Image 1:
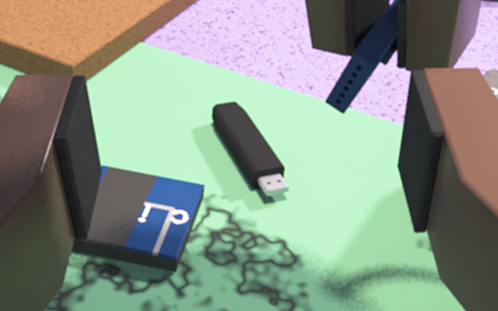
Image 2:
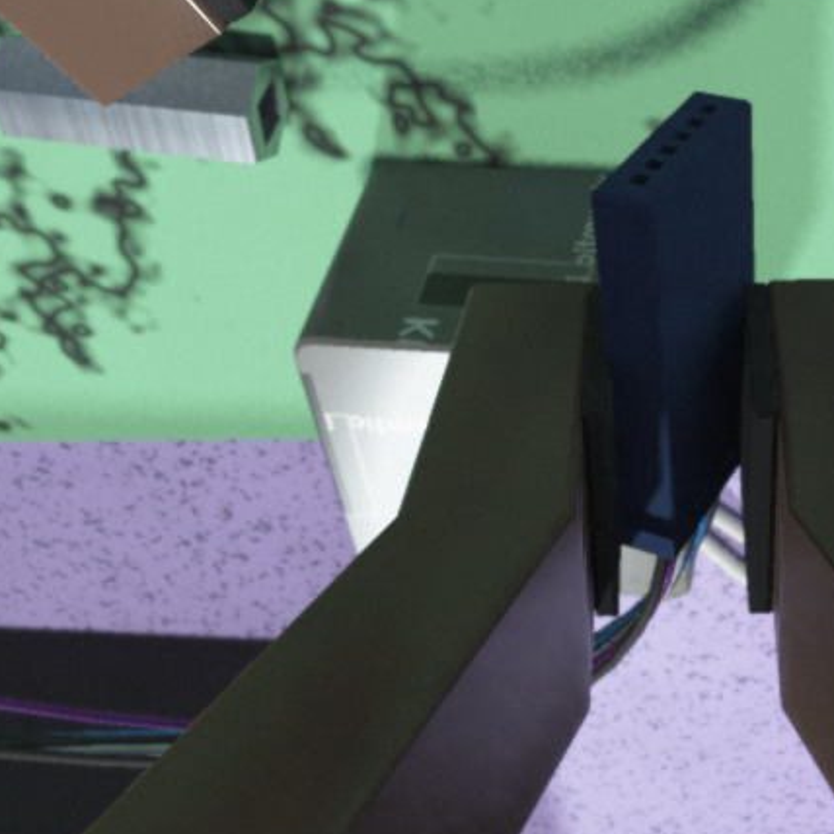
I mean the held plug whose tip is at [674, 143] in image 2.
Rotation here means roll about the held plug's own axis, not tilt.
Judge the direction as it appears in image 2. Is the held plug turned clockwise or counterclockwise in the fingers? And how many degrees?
Clockwise, 26°

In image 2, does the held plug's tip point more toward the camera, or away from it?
Toward

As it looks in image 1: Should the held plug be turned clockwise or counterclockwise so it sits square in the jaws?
Counterclockwise

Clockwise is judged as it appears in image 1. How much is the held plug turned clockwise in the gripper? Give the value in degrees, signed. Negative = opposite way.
26

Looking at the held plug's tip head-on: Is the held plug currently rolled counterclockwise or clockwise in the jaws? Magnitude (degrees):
Clockwise, 26°
